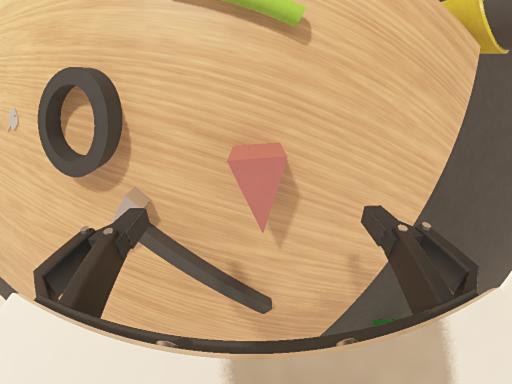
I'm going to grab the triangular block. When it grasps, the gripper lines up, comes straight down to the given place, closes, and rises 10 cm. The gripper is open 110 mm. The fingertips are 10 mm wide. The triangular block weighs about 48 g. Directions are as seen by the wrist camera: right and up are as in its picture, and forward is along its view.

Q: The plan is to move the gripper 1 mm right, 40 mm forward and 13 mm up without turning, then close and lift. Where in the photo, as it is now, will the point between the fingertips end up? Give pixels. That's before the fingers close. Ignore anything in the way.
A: [256, 190]

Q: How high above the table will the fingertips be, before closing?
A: 51 mm

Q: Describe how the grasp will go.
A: The fingers miss it, and close on air.
